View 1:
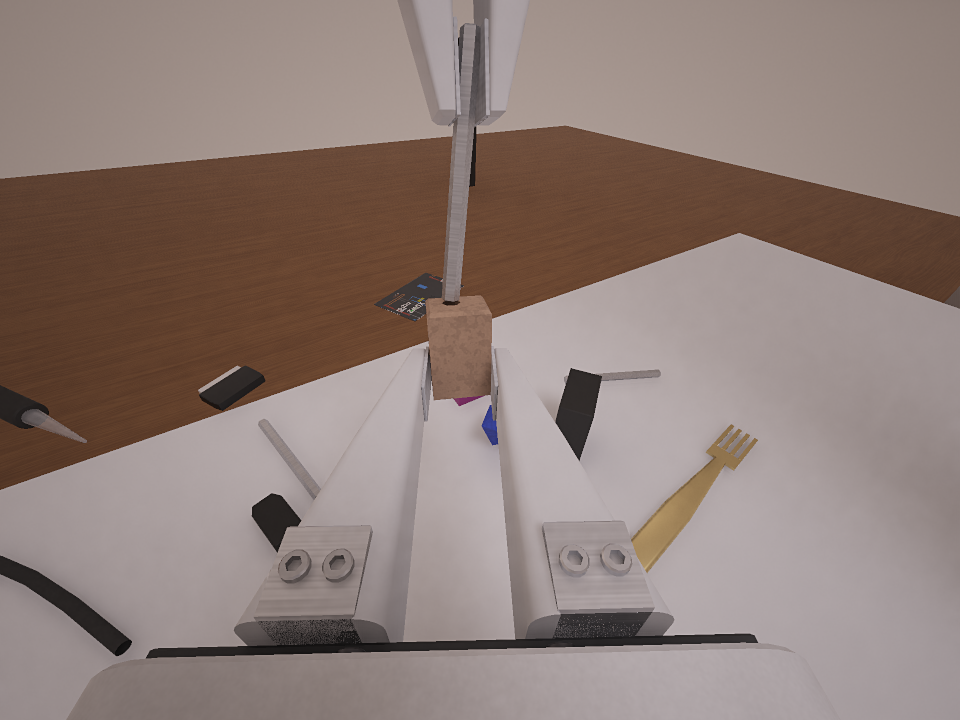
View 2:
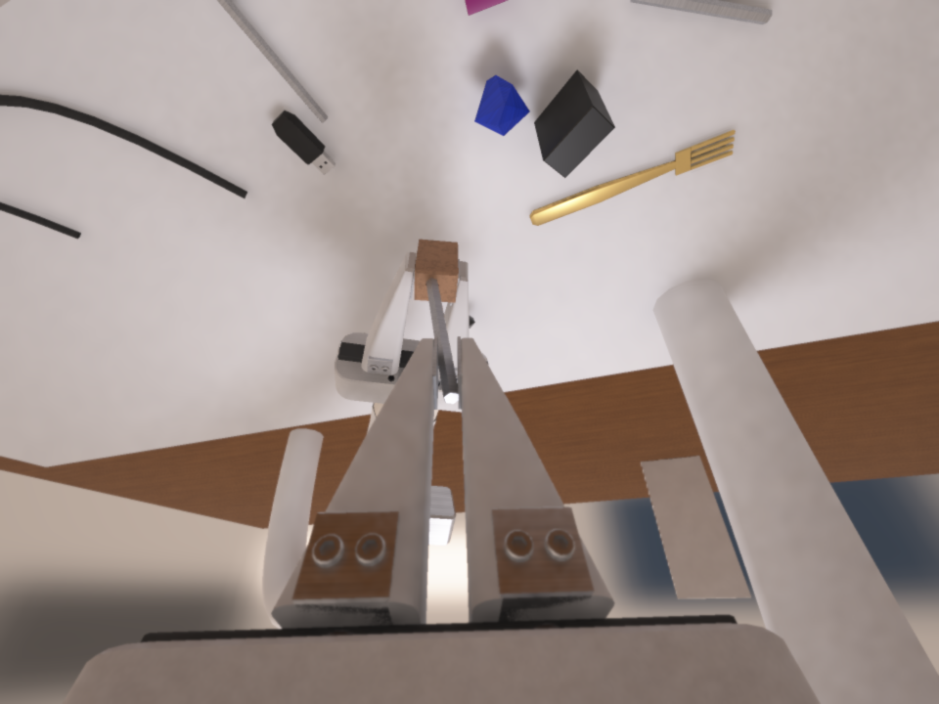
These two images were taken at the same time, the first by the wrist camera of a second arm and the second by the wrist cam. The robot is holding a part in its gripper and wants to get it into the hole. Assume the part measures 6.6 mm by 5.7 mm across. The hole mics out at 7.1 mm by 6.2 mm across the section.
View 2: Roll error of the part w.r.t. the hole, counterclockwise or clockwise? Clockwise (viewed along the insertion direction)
clockwise
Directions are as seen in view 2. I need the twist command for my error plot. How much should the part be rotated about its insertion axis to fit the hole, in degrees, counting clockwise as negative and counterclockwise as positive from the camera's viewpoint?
14°
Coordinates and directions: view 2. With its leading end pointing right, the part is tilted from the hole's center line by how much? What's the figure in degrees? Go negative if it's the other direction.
-7
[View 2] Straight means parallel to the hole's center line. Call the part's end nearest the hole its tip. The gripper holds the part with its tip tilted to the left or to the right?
The tip is tilted to the left.
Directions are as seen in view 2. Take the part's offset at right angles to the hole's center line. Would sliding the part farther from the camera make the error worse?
No
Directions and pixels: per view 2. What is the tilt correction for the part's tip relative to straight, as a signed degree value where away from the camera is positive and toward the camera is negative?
-3°
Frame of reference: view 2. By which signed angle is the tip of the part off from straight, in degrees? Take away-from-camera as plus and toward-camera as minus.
+3°
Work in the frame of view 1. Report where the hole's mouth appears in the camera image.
[451, 302]
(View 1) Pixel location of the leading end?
[450, 300]
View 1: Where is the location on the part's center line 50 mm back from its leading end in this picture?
[462, 147]
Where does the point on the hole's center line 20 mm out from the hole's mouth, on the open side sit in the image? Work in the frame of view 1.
[448, 247]
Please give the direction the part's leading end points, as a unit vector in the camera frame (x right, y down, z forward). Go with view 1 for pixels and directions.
[-0.10, 0.91, 0.39]
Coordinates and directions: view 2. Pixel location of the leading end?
[432, 282]
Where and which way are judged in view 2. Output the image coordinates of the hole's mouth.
[432, 284]
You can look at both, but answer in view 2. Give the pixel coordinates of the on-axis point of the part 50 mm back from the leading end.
[442, 343]
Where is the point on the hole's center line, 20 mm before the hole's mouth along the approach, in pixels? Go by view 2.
[430, 307]
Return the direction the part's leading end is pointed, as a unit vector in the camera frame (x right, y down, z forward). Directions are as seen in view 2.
[-0.15, -0.65, 0.75]
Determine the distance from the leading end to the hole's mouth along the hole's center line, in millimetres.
0.5 mm
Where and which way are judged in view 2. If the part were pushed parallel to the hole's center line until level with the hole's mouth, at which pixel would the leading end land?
[432, 282]
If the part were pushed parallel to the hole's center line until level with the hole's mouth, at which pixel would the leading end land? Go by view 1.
[450, 301]
